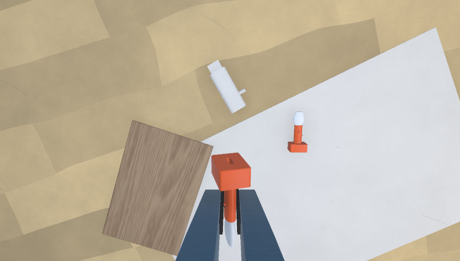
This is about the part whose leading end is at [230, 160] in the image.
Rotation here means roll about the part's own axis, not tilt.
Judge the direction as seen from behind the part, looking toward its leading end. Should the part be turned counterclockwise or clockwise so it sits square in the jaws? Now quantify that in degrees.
15° counterclockwise
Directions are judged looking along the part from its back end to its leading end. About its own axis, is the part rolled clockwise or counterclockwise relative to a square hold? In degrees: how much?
15° clockwise
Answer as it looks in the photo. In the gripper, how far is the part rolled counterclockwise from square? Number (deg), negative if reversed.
15
